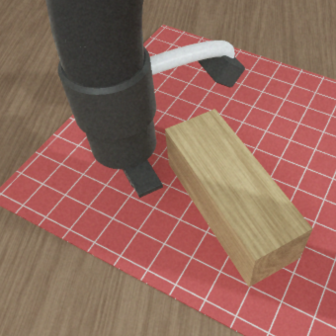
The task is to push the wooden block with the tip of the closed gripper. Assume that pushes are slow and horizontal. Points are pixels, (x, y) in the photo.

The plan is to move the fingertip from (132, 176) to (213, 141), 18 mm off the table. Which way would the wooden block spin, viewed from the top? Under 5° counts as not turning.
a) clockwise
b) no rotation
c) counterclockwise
a
